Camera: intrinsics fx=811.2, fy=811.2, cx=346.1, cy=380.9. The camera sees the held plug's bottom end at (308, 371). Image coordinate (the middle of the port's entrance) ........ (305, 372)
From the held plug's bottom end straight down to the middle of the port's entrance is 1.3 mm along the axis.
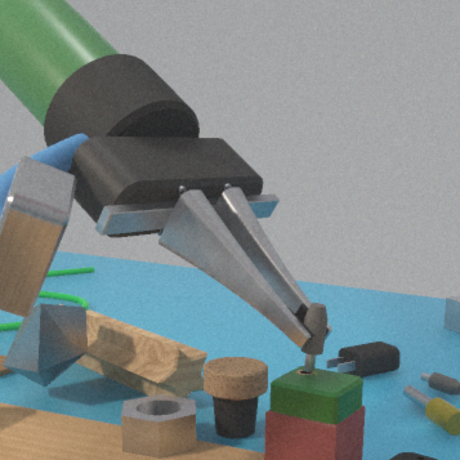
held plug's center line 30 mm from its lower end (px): (316, 315)
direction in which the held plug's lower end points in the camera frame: [-0.15, 0.92, 0.36]
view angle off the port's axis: 72.5 degrees
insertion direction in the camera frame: [-0.05, 0.95, 0.31]
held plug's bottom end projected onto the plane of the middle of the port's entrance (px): (308, 373)
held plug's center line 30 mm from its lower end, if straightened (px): (311, 313)
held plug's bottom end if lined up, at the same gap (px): (305, 369)

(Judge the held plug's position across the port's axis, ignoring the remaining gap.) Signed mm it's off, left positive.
-1.7 mm

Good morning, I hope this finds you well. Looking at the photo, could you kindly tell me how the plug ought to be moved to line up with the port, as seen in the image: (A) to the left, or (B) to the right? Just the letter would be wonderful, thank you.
A

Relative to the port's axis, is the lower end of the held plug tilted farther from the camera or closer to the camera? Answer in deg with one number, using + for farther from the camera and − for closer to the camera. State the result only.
3.8

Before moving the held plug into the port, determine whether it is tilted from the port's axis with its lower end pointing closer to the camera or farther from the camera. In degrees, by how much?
farther, 3.8 degrees
